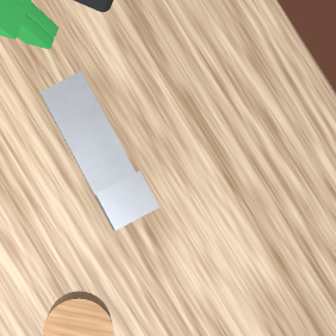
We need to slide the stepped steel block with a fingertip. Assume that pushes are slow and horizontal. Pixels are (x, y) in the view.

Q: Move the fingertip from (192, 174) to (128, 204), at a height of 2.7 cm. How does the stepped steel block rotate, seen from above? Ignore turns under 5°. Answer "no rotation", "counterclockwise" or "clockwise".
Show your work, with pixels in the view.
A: In the view, it goes mostly left.
The center of mass is at (107, 168).
The push's line passes below the center of mass.
Pushing left, below the center of mass, turns it clockwise.
Answer: clockwise
